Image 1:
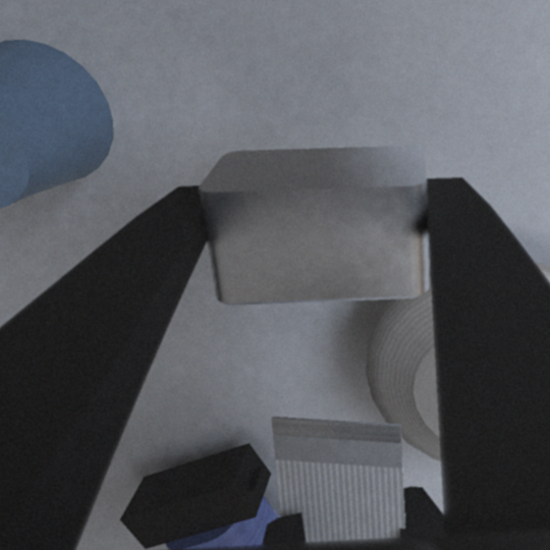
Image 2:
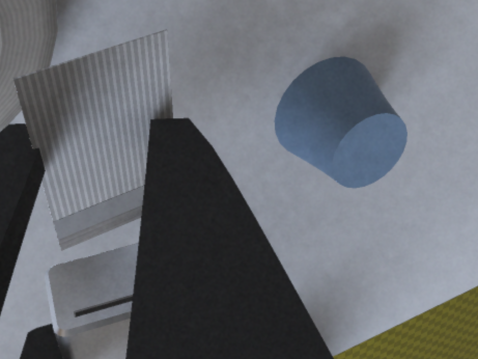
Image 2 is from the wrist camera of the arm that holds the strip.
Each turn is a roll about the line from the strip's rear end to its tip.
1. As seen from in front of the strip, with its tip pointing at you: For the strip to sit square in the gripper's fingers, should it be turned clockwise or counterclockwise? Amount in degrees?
counterclockwise, 26°

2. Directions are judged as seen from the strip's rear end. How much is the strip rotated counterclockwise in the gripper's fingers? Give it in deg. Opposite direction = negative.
26

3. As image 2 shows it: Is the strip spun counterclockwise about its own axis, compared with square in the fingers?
yes

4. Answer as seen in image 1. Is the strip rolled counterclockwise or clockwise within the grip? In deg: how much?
clockwise, 26°
